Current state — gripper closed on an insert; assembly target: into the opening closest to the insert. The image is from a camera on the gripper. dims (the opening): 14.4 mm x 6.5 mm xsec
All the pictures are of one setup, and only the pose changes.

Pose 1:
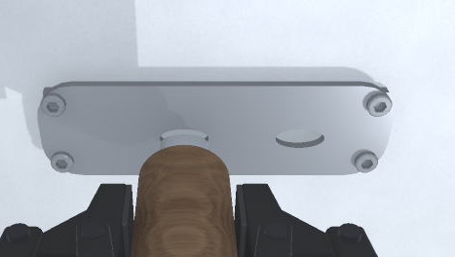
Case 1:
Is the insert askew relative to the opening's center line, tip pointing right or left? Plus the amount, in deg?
0.0°
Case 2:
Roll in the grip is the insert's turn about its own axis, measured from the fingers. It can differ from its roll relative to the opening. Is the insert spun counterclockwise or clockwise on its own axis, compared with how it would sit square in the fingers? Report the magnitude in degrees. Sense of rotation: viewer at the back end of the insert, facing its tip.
0.0°
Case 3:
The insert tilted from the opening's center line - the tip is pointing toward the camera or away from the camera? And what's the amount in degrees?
0.0°
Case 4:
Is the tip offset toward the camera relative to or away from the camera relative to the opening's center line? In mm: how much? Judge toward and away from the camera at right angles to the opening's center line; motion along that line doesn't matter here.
0 mm
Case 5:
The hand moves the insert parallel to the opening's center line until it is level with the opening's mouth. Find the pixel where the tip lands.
[184, 138]

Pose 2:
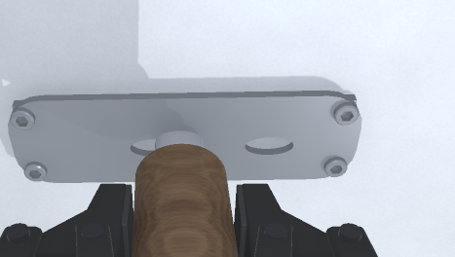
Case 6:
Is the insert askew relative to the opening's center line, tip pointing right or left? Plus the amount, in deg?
left, 1.8°
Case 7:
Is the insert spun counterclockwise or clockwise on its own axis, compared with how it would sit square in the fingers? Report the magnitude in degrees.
0.0°
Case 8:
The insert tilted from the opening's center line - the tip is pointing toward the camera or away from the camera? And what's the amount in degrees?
away, 2.4°
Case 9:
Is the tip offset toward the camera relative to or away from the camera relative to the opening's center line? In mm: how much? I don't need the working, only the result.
toward, 5 mm
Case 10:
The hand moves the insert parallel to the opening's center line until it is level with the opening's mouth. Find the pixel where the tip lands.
[178, 135]
